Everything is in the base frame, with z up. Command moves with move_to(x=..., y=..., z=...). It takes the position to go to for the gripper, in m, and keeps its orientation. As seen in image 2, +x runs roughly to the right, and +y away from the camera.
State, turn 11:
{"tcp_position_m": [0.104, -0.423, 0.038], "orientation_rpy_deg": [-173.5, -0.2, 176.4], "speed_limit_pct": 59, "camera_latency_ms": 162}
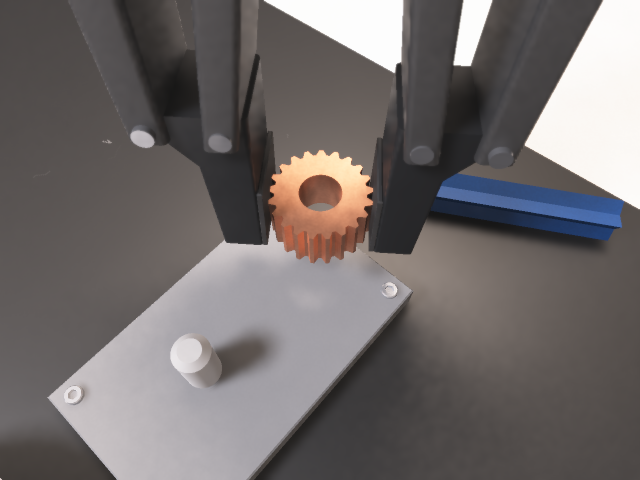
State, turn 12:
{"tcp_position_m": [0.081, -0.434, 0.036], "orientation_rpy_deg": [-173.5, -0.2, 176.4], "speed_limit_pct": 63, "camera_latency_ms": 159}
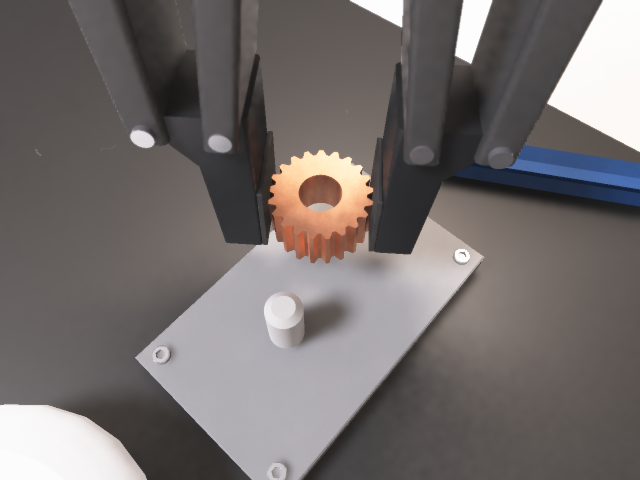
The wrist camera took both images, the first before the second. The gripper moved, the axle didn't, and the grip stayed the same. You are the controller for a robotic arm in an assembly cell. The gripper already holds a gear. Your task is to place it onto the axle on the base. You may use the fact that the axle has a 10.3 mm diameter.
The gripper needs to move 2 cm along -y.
move_to(x=0.081, y=-0.454, z=0.036)
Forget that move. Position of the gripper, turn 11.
[0.104, -0.423, 0.038]
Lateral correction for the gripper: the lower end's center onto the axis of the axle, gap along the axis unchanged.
move_to(x=0.071, y=-0.459, z=0.036)
